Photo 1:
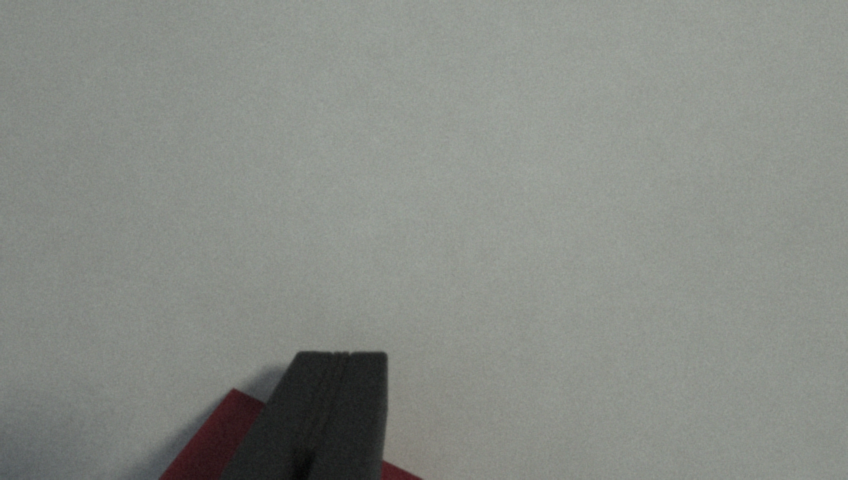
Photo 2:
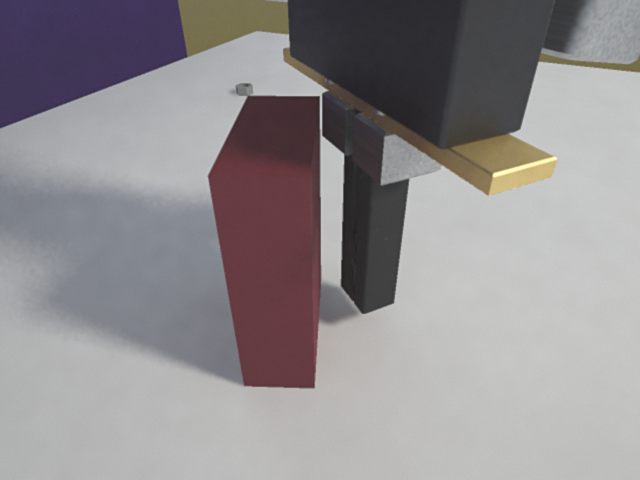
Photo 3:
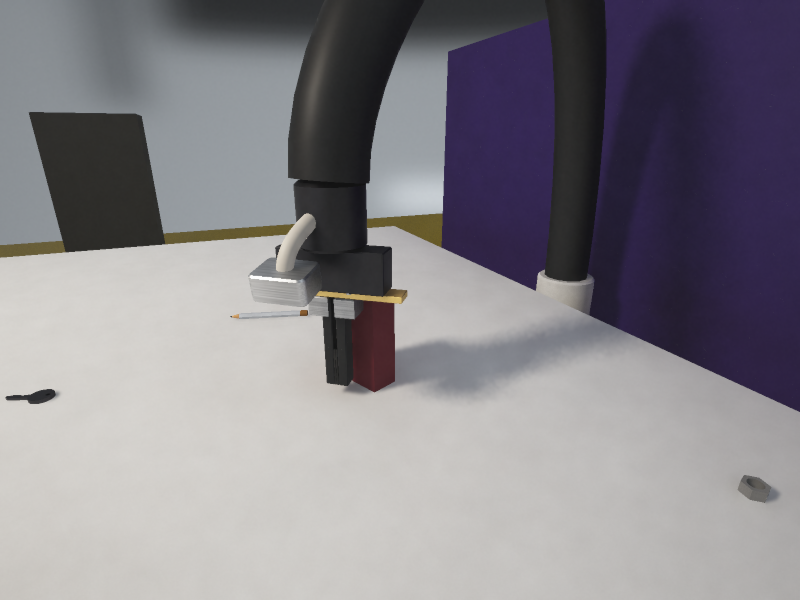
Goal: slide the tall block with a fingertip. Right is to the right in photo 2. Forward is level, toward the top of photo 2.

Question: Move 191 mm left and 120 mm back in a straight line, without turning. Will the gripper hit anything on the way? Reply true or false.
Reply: true
